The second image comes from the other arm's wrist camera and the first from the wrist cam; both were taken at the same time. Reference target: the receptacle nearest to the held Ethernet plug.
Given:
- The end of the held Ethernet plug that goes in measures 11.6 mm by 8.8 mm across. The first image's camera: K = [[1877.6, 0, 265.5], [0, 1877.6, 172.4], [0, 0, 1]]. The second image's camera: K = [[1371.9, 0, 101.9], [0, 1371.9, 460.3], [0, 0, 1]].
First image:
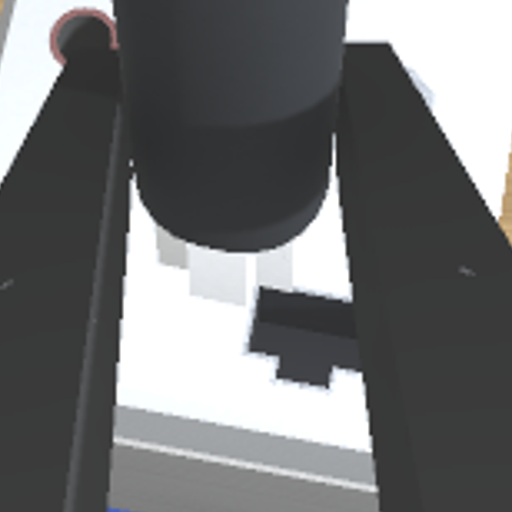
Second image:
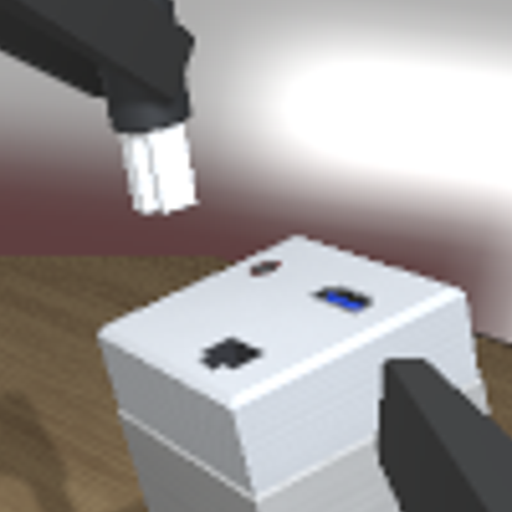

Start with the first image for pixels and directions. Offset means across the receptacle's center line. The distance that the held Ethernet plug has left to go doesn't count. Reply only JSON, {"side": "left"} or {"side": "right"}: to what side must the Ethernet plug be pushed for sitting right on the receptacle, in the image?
{"side": "right"}

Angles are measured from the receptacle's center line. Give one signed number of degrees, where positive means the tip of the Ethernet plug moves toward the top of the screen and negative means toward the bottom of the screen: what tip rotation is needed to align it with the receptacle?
6

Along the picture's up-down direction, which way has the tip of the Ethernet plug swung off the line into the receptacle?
Downward

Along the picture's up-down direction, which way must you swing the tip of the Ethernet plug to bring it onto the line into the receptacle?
Upward
